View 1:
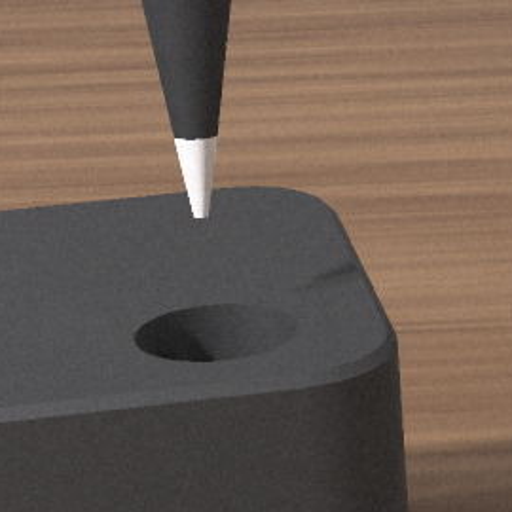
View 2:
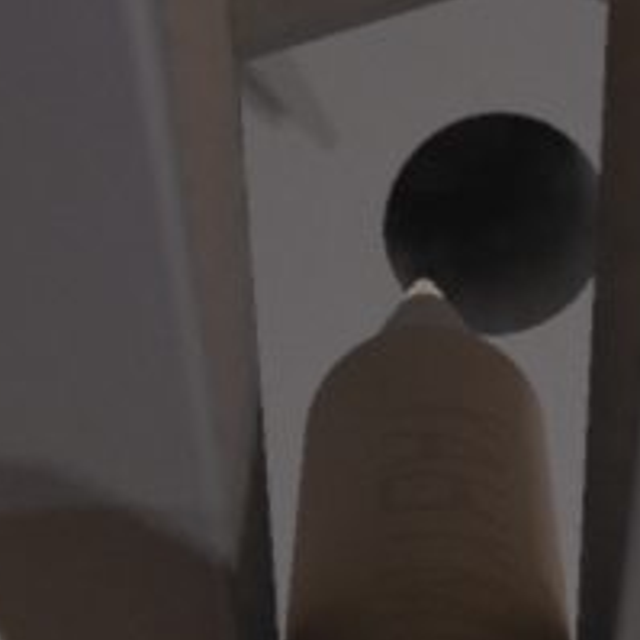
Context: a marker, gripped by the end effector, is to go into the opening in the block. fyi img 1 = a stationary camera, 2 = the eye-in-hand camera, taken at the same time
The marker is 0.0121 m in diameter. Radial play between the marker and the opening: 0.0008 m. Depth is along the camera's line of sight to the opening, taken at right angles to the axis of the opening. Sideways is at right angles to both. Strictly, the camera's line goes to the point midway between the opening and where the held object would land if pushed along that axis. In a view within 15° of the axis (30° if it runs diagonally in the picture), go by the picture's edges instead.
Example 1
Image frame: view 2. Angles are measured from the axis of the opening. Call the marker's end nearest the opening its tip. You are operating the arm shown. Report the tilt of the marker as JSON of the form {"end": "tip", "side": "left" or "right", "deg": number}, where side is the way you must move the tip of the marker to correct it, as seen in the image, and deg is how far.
{"end": "tip", "side": "left", "deg": 5.9}
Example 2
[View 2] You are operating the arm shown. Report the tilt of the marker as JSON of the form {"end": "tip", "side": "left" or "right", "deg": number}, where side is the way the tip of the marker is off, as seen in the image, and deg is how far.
{"end": "tip", "side": "right", "deg": 5.9}
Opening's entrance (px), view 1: (216, 332)
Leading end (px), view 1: (201, 216)
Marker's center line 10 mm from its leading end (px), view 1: (193, 97)
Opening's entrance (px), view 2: (495, 225)
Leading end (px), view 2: (423, 289)
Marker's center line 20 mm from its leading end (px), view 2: (424, 397)
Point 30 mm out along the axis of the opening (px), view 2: (576, 375)
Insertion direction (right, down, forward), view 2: [-0.11, -0.42, 0.90]
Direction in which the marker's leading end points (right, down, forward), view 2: [0.00, -0.42, 0.91]
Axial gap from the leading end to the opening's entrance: 8 mm
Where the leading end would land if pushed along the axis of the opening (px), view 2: (407, 251)
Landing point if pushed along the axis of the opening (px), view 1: (209, 310)
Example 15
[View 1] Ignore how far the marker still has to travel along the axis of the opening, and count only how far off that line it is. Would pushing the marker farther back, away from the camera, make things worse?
Yes
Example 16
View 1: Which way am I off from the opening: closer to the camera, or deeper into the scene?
Deeper into the scene.
